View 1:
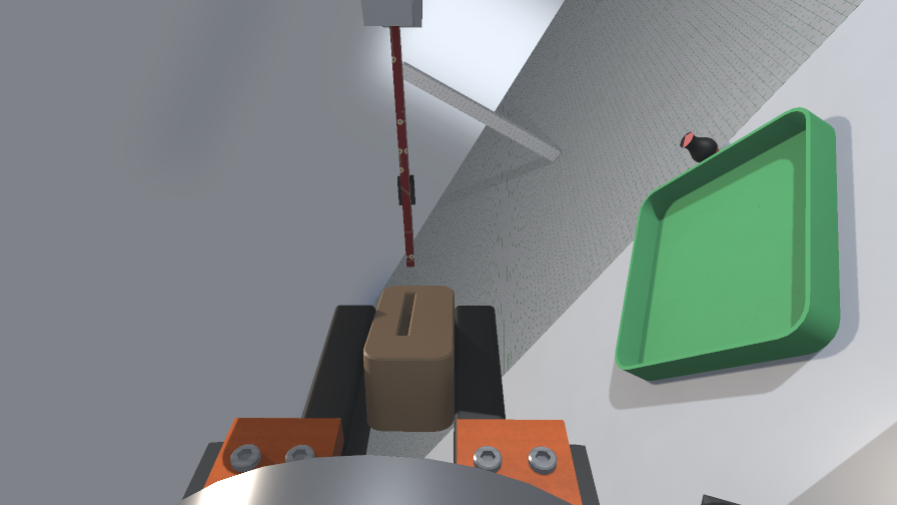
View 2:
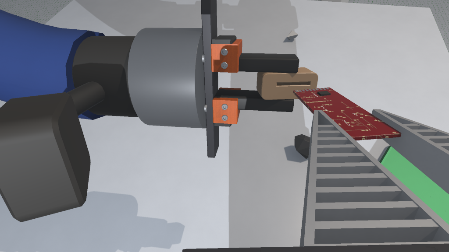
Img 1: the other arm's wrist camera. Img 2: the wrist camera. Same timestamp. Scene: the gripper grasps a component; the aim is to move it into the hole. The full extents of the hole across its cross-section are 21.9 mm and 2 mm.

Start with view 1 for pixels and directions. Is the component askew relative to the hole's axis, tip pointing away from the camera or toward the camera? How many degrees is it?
away, 4 deg

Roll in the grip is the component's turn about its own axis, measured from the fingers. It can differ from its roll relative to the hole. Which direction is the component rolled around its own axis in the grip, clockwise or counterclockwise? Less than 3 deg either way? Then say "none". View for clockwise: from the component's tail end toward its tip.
counterclockwise

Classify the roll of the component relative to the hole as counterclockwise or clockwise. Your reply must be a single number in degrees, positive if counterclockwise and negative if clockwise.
5

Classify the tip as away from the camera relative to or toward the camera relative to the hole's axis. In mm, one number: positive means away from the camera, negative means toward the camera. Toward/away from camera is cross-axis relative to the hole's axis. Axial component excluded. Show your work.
View 1: tip at (410, 247), hole at (407, 311)
View 2: tip at (311, 90), hole at (293, 84)
Let g be the gap along the axis, d the offset away from view 1's camera, and s the offset to the right in view 1
s ≈ 1.0 mm
In view 1 it looks 14.3 mm out along the axis: 0.91 g + 0.42 d = 14.3
In view 2 it looks -3.6 mm across the axis (down is positive): -0.68 d + 0.74 s = -3.6
Solving: g = 12.8 mm, d = 6.4 mm
Answer: 6.4

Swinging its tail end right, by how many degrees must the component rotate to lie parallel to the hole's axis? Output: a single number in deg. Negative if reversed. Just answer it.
2
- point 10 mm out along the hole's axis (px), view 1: (406, 269)
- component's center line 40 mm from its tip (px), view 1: (397, 59)
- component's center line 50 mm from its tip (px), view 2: (350, 121)
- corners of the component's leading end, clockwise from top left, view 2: (293, 90), (329, 87), (329, 89), (293, 92)
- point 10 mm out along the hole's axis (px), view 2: (299, 88)
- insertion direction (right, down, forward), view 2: [-0.08, -0.43, 0.90]
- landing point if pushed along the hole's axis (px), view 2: (303, 84)
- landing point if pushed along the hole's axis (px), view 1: (411, 299)
